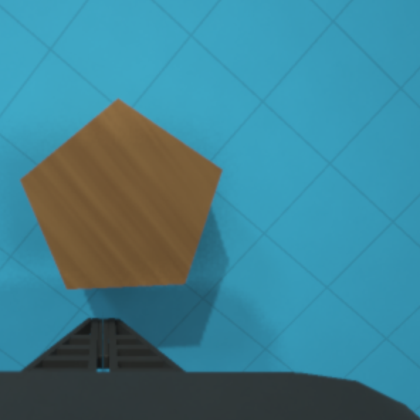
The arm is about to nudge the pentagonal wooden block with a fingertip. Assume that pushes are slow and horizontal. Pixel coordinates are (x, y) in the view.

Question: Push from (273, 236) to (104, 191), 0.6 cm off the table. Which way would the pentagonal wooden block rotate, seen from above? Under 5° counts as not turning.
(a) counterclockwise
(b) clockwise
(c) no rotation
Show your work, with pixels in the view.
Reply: In the view, it goes mostly left.
The center of mass is at (120, 198).
The push's line passes through the center of mass.
Pushing left, through the center of mass, slides it with almost no turn.
Answer: c
